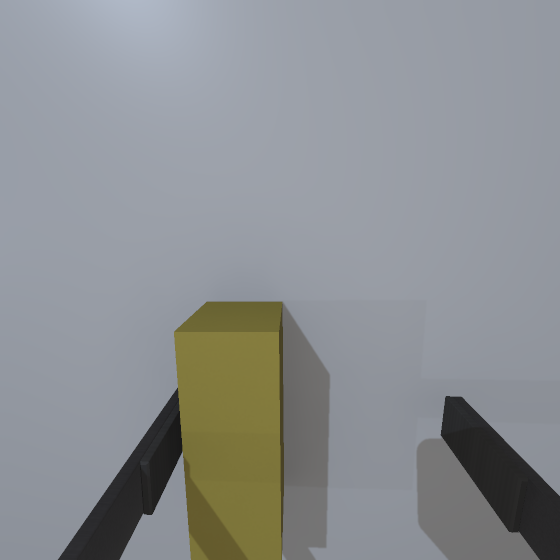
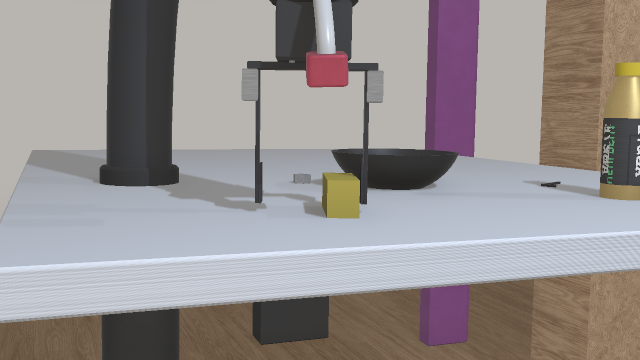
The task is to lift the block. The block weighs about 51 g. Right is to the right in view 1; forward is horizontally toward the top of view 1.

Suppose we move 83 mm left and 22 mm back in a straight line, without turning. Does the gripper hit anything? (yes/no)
yes
